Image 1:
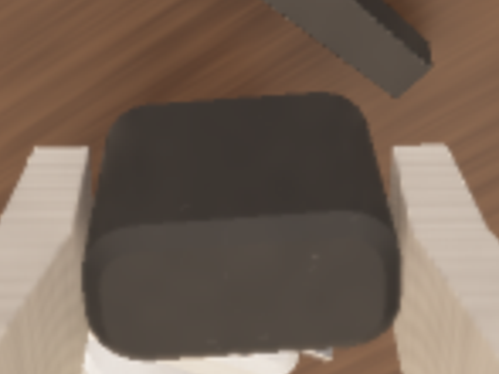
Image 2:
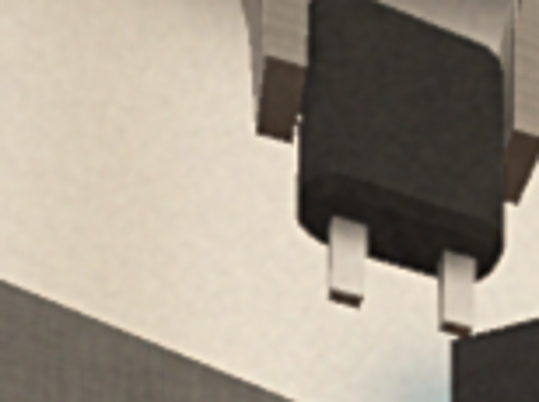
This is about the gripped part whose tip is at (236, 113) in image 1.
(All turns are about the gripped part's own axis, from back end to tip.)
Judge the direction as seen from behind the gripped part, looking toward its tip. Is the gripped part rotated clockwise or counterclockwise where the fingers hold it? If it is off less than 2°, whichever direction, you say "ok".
Counterclockwise

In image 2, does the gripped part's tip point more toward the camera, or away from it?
Toward
